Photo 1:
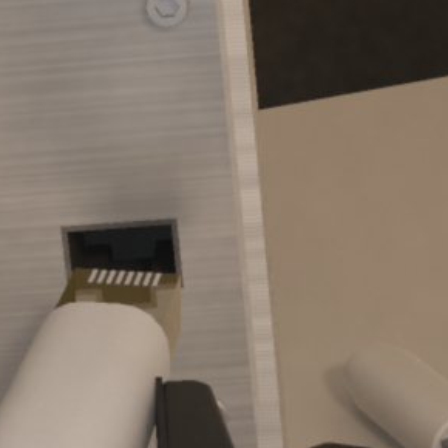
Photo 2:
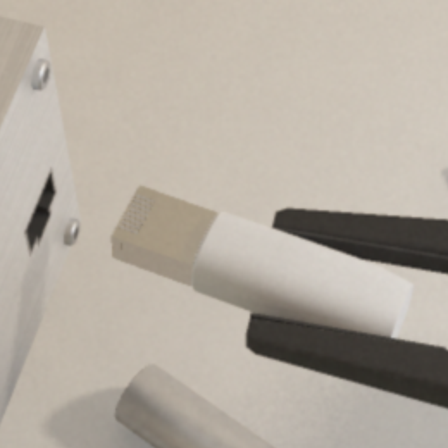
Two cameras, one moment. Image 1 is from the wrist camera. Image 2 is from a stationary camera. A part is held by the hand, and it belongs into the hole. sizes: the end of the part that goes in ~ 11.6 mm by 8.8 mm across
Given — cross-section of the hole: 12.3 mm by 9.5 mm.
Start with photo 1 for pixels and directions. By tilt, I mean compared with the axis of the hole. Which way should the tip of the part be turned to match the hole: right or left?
Left
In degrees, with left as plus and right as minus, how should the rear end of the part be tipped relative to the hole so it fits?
-5°
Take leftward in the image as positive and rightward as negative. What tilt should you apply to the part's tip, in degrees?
5°
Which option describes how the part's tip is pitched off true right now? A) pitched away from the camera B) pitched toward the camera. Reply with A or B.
B
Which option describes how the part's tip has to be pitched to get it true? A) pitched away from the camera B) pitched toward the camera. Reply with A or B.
A
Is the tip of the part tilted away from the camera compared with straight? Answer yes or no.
no
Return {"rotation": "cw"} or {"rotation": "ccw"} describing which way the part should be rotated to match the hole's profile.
{"rotation": "ccw"}
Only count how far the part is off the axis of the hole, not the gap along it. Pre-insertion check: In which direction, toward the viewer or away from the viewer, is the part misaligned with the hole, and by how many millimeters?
Toward the viewer, 1 mm
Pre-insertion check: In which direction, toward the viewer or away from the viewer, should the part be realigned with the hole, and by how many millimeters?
Away from the viewer, 1 mm
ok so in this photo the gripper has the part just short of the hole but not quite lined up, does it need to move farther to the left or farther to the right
farther to the left
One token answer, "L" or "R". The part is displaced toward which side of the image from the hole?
R
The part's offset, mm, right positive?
2 mm
